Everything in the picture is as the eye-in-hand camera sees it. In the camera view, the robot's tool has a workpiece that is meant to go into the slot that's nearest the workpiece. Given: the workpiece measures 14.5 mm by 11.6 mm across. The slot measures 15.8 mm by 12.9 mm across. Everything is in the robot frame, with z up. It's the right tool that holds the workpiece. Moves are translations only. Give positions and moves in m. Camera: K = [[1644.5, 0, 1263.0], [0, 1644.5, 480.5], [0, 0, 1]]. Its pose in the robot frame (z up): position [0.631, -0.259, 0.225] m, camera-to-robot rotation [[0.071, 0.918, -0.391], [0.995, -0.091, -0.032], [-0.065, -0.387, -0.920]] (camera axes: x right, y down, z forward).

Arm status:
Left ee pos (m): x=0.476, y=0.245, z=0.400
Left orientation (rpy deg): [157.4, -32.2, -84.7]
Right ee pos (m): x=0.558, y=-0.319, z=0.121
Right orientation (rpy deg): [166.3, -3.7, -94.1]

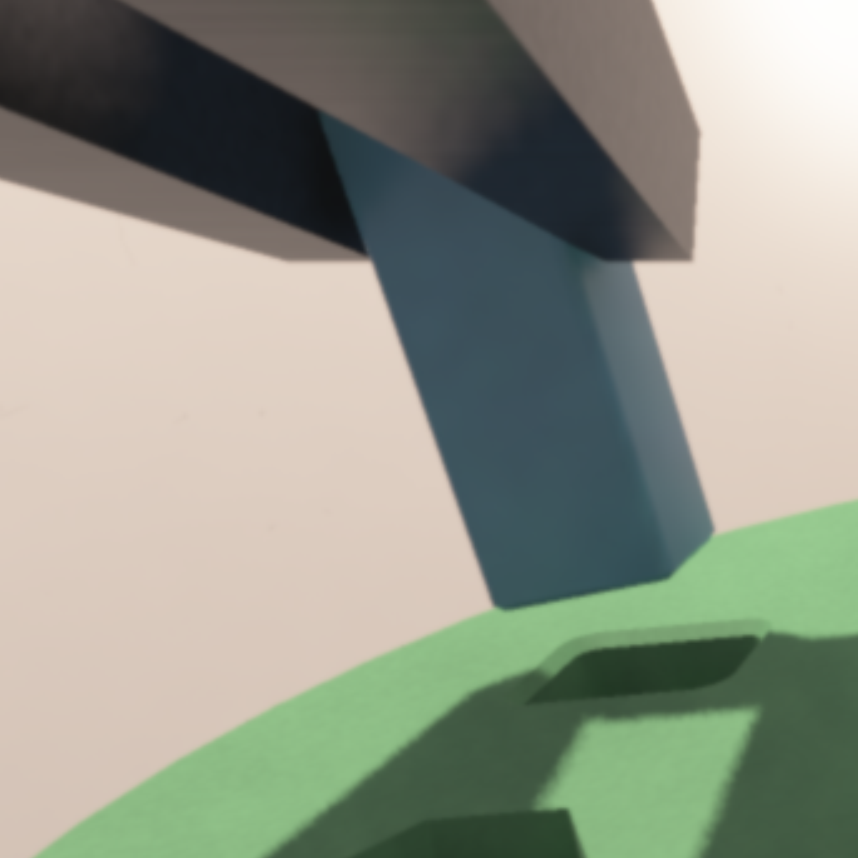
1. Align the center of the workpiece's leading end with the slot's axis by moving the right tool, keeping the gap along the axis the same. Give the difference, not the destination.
x=0.000, y=0.001, z=0.000
